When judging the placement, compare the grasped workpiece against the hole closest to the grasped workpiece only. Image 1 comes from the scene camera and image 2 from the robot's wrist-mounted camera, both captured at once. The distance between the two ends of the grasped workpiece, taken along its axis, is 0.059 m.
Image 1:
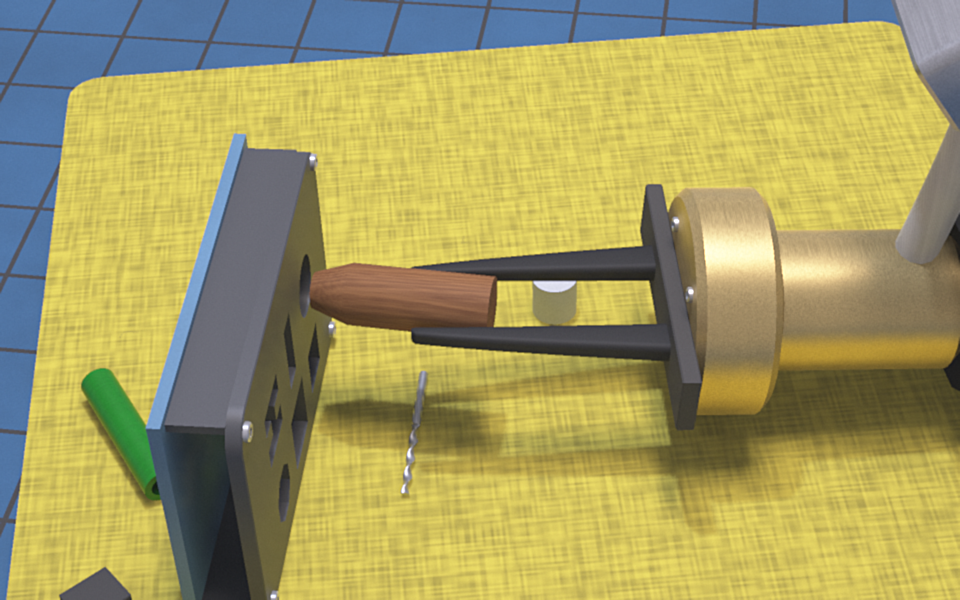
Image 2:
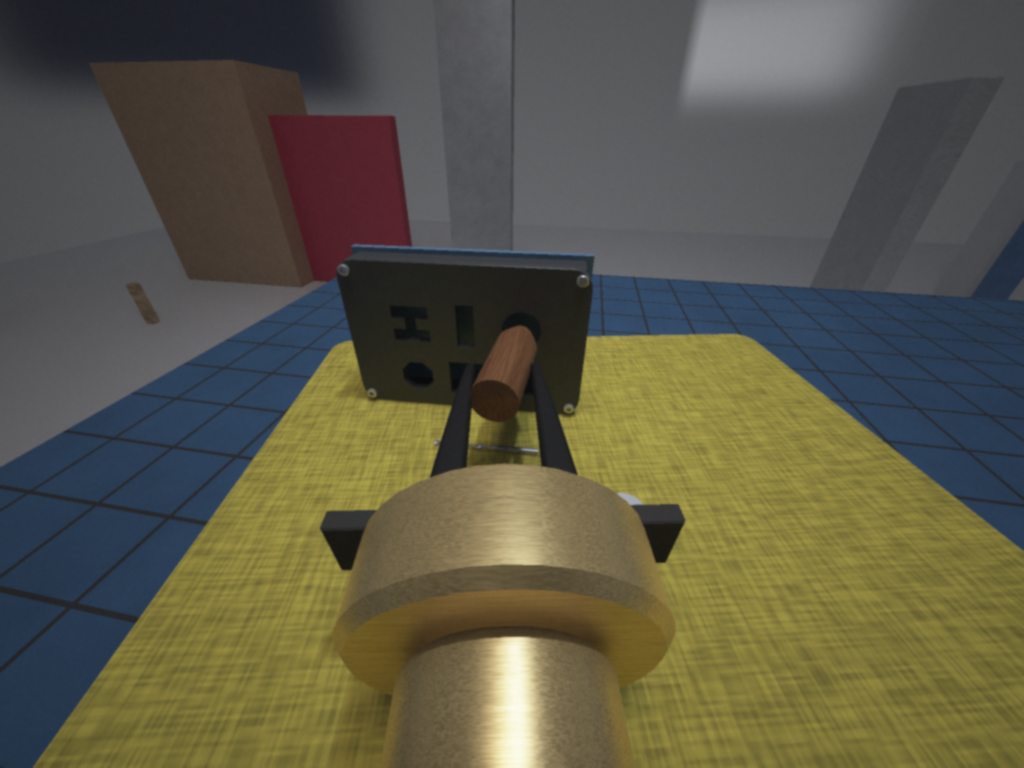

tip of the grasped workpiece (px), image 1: [314, 290]
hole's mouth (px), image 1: [305, 285]
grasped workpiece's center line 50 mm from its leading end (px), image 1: [463, 305]
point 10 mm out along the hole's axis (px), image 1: [335, 287]
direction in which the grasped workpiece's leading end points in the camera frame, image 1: [-0.99, -0.10, 0.14]
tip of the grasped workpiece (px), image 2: [520, 336]
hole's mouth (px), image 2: [521, 330]
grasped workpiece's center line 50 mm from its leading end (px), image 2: [499, 388]
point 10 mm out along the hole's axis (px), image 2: [519, 339]
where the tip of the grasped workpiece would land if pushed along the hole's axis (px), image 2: [521, 333]
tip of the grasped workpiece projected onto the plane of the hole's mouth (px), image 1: [305, 289]
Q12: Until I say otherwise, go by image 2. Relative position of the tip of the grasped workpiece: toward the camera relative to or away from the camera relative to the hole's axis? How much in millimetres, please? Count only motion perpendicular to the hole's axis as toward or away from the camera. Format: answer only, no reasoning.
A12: away, 1.8 mm
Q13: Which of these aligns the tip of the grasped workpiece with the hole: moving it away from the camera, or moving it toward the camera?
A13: toward
